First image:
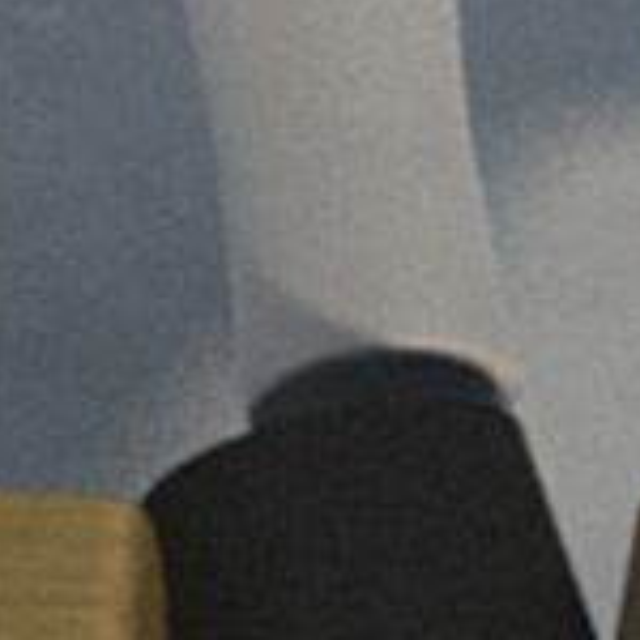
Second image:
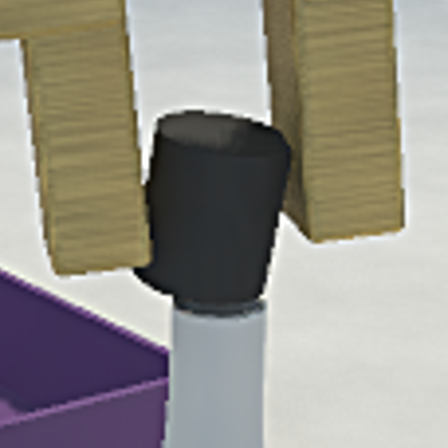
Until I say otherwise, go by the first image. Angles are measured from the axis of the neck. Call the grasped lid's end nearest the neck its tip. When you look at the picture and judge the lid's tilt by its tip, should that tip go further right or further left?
The tip should go further right.
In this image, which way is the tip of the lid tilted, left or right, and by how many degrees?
Left, 7 degrees
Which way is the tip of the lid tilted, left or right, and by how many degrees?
Left, 7 degrees
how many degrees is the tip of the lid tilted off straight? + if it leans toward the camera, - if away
+5°
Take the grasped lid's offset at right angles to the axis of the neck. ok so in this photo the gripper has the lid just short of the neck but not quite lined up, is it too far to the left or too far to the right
too far to the left
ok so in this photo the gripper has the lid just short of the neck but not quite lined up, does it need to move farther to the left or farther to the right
farther to the right
